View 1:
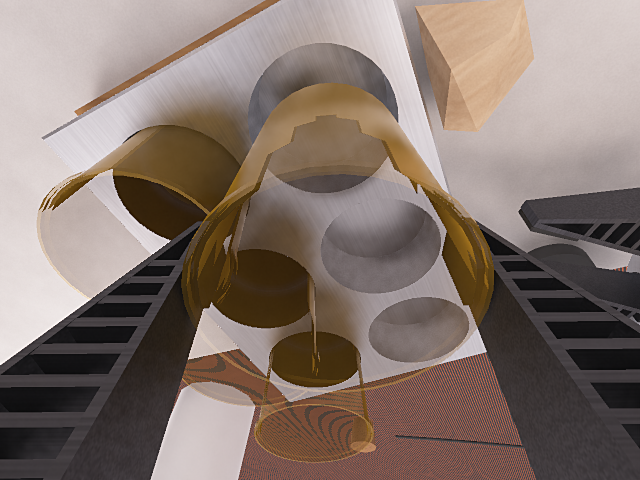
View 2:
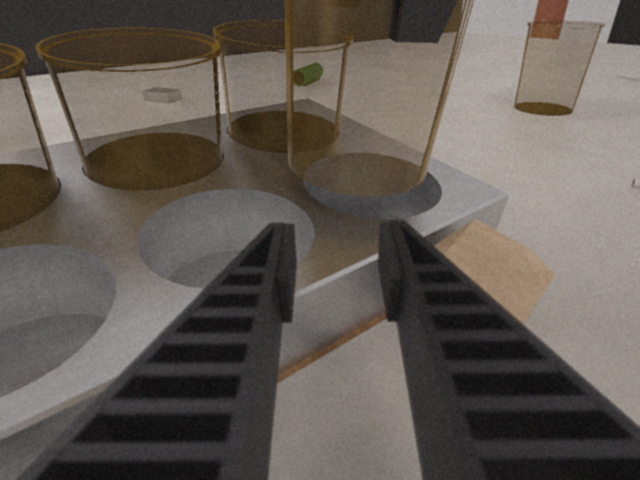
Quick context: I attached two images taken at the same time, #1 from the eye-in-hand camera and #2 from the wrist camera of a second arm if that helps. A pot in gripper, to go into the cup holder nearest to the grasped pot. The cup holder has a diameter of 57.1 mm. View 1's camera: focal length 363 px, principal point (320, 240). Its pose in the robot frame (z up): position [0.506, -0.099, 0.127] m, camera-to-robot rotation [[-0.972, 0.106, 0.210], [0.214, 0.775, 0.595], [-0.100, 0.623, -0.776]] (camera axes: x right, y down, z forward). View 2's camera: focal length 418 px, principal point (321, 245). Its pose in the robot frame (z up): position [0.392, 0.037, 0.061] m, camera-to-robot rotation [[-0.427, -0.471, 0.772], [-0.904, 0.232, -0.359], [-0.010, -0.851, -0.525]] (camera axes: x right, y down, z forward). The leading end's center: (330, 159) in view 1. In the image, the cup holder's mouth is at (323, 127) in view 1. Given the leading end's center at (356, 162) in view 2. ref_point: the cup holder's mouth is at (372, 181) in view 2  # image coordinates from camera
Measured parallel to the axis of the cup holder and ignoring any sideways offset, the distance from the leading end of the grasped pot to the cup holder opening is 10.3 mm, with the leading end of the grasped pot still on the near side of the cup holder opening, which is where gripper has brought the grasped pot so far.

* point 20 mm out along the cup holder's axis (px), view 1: (323, 147)
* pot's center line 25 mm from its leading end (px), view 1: (331, 191)
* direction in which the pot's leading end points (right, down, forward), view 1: [0.01, -0.58, 0.81]
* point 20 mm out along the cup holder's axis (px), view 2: (378, 135)
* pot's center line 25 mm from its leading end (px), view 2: (364, 97)
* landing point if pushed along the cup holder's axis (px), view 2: (354, 185)
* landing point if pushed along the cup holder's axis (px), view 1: (329, 148)
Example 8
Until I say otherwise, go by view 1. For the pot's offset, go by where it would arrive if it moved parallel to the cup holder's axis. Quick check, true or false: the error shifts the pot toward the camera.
False
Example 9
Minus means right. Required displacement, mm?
2.2 mm
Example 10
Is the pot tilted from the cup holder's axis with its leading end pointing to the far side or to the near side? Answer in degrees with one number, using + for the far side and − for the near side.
1
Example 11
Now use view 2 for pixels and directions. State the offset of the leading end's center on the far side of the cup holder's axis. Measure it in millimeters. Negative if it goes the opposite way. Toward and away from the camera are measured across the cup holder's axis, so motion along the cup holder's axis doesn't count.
-5.5
